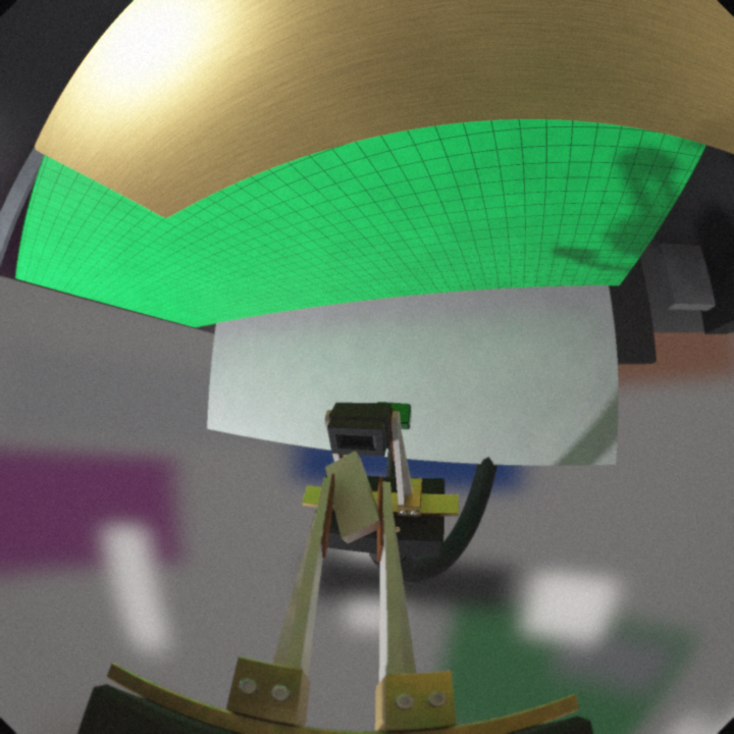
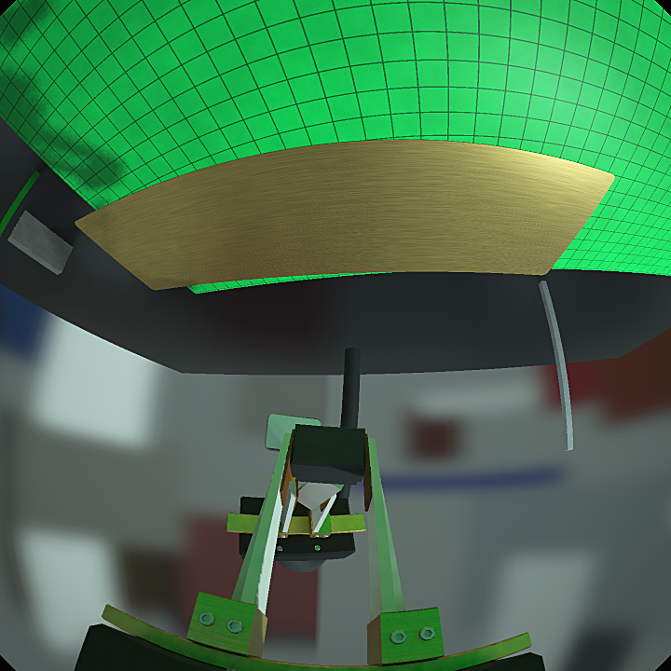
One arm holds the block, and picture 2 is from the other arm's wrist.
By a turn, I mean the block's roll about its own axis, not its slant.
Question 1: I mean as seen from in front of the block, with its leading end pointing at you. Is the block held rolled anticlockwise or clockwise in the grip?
Clockwise
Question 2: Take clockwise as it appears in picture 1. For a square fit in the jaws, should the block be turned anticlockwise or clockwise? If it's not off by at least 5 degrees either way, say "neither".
Clockwise
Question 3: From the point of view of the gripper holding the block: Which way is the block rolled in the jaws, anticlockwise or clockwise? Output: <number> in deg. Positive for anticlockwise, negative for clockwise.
30.8
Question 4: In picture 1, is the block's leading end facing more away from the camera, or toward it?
Away
